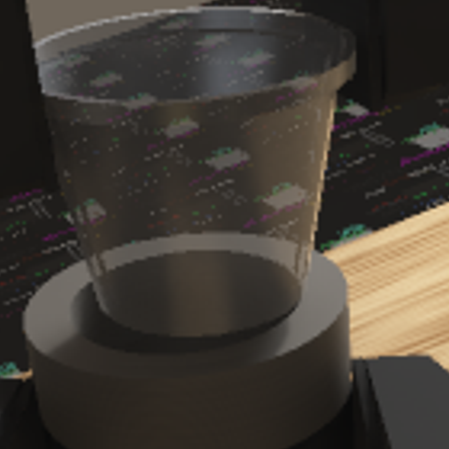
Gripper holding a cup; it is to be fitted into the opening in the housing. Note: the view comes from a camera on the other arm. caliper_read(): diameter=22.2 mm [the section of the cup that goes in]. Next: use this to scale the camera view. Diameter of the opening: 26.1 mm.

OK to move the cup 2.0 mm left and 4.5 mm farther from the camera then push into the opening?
Yes. It's already straight, so go ahead.
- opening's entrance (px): [185, 298]
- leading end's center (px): [202, 289]
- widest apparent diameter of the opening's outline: 234 px
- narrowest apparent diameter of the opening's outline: 101 px
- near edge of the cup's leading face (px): [208, 335]
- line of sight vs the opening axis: 65°
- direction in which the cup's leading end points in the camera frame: [0.07, 0.84, 0.53]
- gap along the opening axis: 3.0 mm
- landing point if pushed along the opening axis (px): [204, 314]
